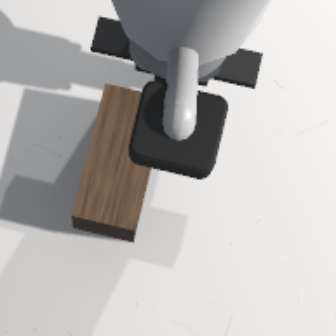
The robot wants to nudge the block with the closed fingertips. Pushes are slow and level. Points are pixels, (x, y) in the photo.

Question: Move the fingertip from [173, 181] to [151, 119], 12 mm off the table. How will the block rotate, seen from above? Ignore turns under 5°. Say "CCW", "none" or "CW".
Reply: CCW

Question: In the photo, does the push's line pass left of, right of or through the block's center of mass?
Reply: Right of it

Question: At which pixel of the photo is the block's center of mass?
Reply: [119, 163]
